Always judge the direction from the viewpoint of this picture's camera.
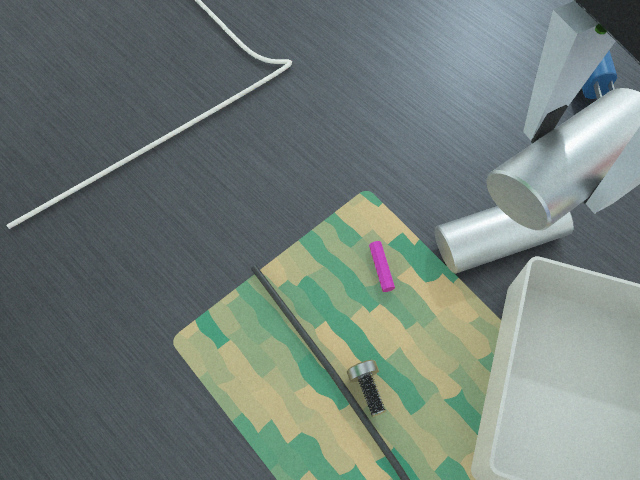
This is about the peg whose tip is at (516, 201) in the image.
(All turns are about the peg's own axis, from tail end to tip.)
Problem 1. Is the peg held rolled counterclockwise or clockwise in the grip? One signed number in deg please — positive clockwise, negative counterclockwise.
-11
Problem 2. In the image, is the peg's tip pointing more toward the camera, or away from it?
Toward
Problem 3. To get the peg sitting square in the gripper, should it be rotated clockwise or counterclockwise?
Clockwise
